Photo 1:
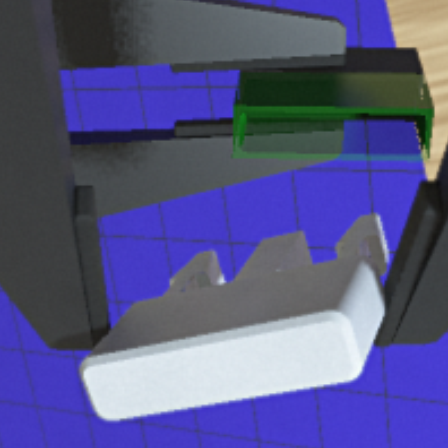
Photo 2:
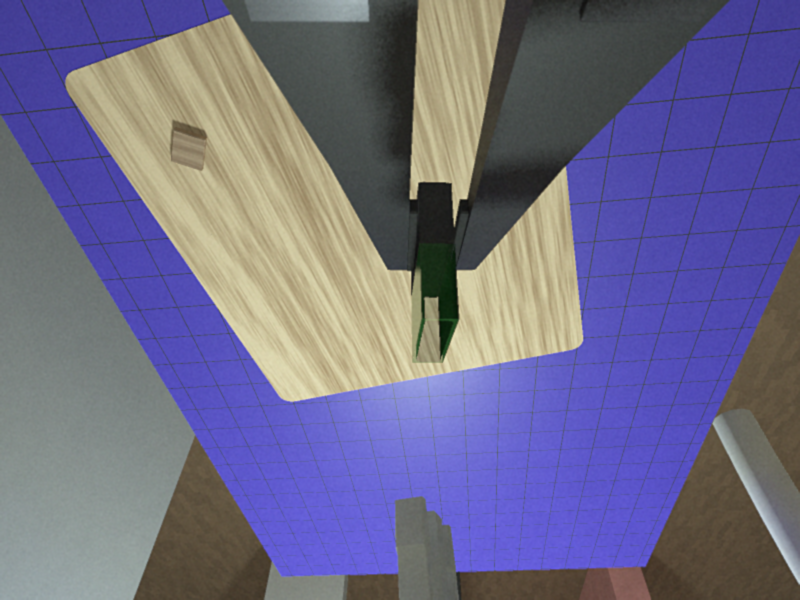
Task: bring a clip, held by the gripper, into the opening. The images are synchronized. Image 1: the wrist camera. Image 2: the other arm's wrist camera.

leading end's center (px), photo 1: (289, 253)
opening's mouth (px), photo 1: (331, 133)
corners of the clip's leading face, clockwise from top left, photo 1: (195, 253), (378, 212), (388, 253), (207, 291)
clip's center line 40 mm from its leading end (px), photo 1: (223, 355)
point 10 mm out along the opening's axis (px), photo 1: (332, 150)
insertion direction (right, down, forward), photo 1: [0.10, -0.55, 0.83]
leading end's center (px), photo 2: (425, 514)
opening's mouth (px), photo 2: (433, 343)
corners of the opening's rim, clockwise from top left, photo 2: (425, 320), (454, 320), (439, 362), (415, 361)
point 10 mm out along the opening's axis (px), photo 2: (434, 374)
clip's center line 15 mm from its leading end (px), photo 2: (430, 581)
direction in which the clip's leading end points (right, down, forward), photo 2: [-0.05, -0.79, 0.61]
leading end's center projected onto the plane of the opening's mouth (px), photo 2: (421, 334)
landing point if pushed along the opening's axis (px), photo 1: (293, 154)
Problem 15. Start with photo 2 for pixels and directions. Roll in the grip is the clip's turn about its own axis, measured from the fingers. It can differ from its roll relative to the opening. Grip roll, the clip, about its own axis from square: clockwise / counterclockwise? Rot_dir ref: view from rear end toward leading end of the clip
counterclockwise
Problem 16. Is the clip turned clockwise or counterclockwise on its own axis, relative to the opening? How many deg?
counterclockwise, 19 deg
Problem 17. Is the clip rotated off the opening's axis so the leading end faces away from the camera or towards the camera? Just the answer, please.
away
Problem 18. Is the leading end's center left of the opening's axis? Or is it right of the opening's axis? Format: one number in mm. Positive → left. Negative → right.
3.6
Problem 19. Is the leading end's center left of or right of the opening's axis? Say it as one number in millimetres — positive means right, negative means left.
-3.6
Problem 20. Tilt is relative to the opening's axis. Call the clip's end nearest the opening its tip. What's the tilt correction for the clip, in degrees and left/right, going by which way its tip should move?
4° right
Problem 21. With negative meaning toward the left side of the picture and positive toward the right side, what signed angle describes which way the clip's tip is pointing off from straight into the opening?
-4°
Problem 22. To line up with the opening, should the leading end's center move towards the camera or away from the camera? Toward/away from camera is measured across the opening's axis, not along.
away
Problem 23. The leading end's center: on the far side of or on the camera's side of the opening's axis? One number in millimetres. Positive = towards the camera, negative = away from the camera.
7.8
